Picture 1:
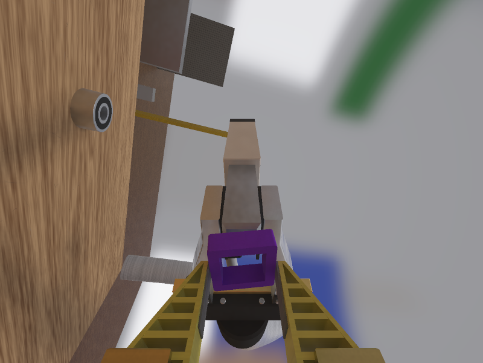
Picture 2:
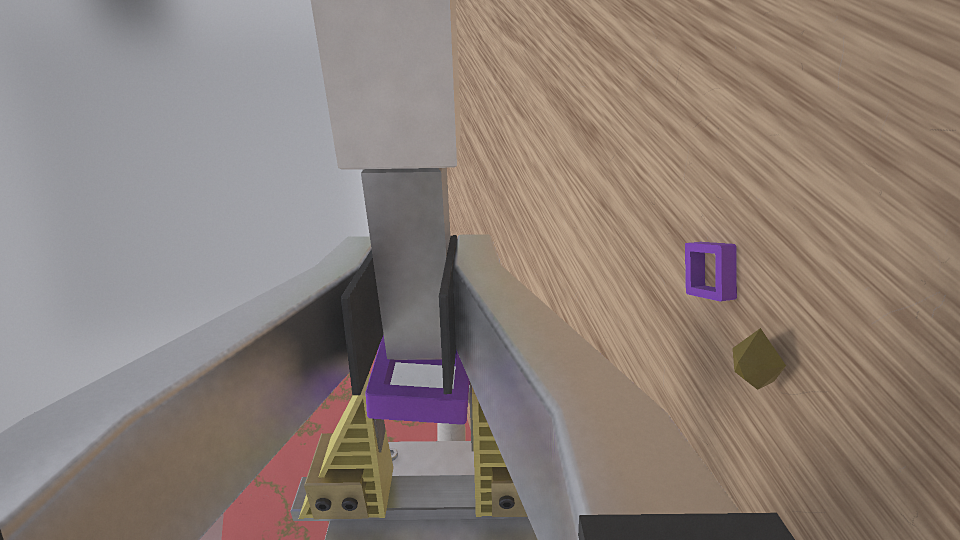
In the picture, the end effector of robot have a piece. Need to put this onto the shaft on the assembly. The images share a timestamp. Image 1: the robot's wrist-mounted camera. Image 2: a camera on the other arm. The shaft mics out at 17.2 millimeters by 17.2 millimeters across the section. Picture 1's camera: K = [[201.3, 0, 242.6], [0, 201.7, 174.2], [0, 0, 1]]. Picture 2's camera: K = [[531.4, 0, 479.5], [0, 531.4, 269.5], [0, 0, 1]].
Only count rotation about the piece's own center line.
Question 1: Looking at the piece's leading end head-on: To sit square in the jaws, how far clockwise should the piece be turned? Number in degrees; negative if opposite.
-2
